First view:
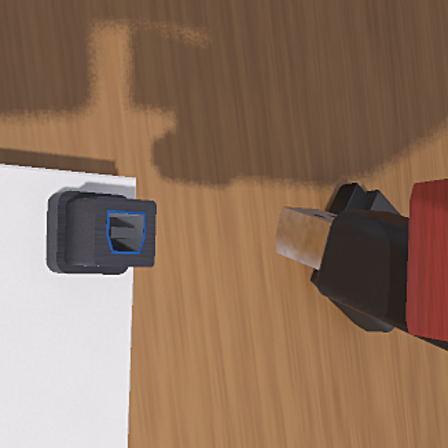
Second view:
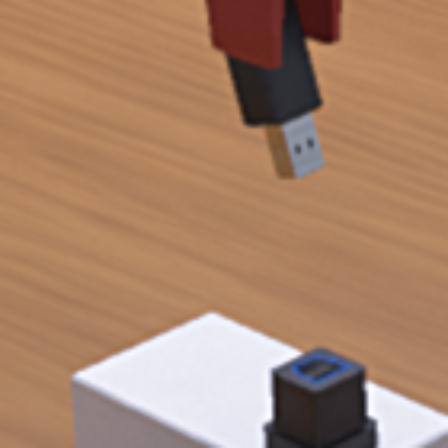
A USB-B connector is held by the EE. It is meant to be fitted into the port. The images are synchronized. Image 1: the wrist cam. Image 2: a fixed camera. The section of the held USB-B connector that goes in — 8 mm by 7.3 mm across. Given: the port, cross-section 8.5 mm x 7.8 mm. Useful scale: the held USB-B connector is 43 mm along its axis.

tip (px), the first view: [293, 230]
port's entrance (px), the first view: [126, 232]
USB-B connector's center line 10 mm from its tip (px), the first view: [343, 248]
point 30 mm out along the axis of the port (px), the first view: [219, 230]
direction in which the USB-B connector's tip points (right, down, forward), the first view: [-0.51, -0.32, 0.80]
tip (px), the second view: [299, 173]
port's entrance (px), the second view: [318, 368]
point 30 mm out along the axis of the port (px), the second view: [312, 236]
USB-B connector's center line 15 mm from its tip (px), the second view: [280, 102]
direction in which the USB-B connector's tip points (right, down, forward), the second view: [0.26, 0.95, 0.19]
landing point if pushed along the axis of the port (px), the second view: [308, 372]
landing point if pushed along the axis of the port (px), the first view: [136, 234]
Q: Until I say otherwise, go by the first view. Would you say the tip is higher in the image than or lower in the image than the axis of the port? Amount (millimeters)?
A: 0.3 mm lower
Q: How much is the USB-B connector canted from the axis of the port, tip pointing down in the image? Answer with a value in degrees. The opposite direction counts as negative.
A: -16
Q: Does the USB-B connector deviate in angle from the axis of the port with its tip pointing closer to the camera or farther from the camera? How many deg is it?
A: 1 degree closer
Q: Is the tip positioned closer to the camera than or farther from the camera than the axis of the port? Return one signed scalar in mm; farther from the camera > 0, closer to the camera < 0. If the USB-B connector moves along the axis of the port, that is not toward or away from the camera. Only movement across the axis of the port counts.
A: 2.7
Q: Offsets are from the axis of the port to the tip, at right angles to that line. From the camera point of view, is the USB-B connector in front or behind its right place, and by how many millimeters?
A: Behind, 2.7 mm
